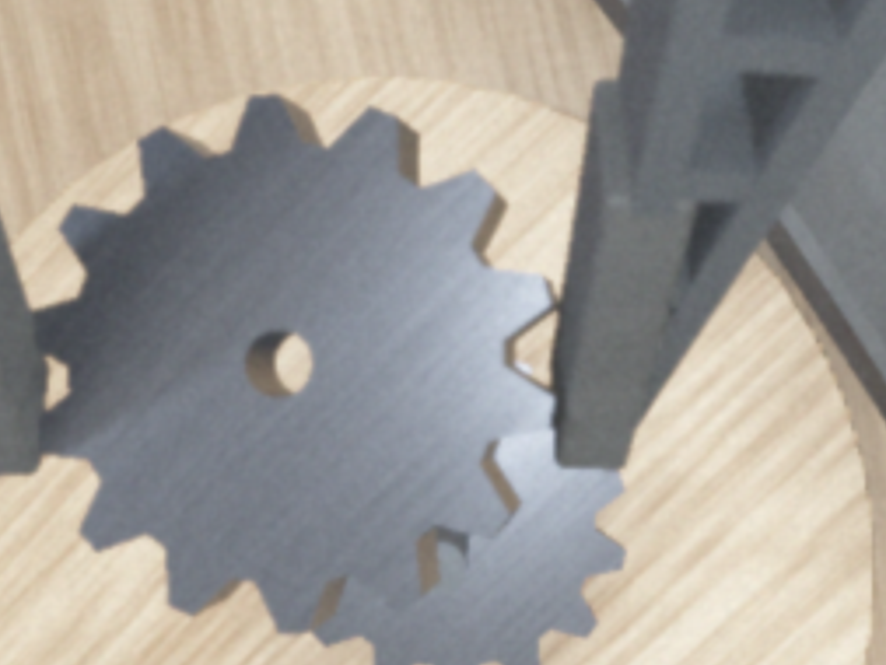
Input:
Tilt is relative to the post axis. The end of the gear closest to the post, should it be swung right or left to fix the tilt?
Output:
It should be swung left.
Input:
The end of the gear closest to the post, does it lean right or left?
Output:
It leans right.
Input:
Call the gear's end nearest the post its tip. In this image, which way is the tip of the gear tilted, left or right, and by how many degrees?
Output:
Right, 7 degrees
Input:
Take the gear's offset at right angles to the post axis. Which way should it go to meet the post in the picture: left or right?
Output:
Right
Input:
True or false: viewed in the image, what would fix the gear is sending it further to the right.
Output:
True
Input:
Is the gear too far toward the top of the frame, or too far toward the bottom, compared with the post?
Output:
Too far toward the top
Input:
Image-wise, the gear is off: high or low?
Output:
High
